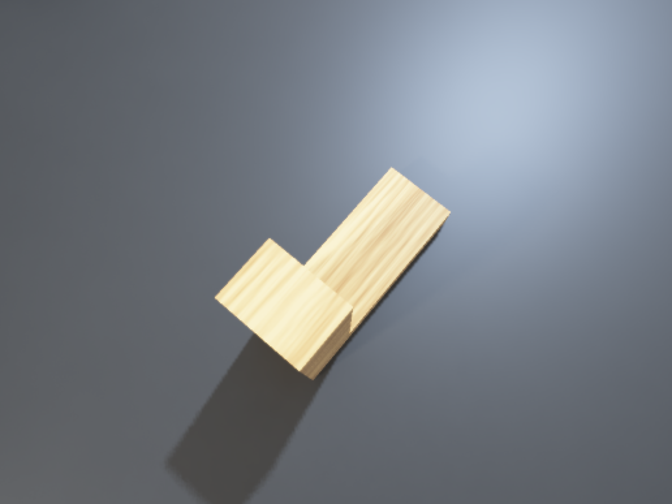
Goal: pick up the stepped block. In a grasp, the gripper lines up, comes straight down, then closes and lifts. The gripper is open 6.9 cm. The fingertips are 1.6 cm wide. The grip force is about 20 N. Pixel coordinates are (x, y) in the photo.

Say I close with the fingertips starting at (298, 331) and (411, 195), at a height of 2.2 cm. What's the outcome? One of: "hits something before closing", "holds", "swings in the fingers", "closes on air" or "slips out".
hits something before closing
